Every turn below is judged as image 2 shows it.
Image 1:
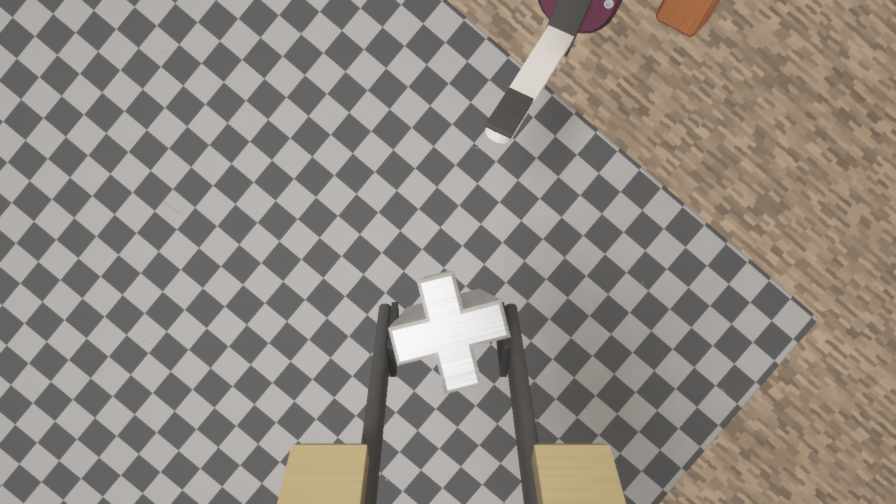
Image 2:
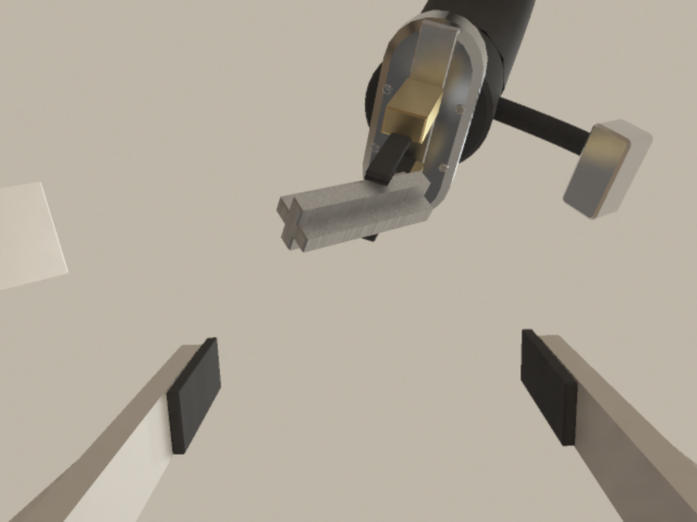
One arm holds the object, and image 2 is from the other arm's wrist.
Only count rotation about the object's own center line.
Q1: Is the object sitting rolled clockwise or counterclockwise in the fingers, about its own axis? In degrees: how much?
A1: Clockwise, 14 degrees
